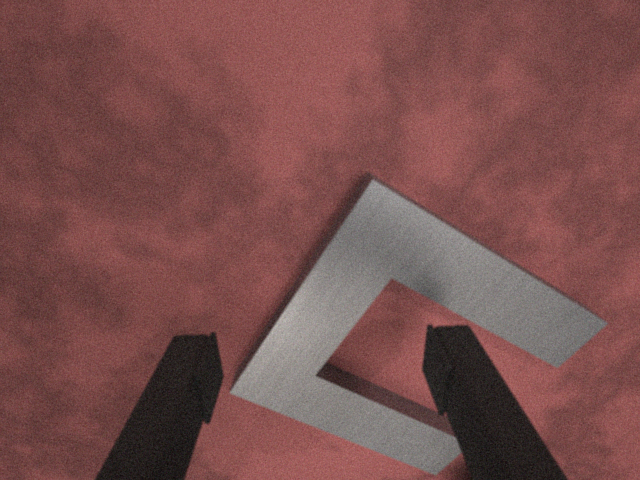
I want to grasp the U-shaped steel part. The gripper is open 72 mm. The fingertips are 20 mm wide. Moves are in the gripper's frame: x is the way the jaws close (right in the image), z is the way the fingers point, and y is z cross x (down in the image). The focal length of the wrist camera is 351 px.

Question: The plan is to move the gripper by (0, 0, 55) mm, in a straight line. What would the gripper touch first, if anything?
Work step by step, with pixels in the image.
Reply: Path of the gripper's tip: (322, 350) to (319, 272)
Height above the table: 24 mm to -32 mm
After 13 mm, a finger hits the U-shaped steel part at (438, 303).
Answer: The U-shaped steel part
